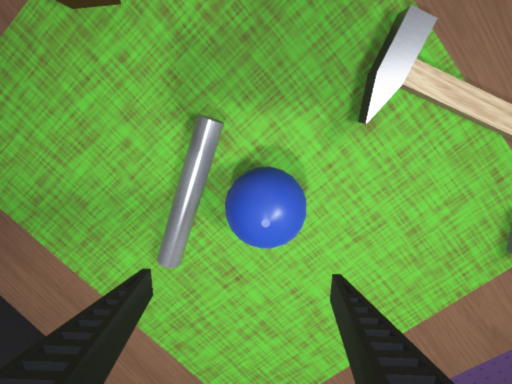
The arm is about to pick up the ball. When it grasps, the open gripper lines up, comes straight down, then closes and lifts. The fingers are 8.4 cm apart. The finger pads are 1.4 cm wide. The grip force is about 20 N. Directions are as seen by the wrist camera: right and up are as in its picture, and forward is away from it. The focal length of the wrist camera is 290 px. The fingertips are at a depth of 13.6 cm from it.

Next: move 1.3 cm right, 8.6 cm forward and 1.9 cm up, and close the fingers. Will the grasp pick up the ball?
No

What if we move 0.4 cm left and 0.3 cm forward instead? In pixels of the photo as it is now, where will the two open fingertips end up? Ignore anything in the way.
[144, 280] and [320, 285]
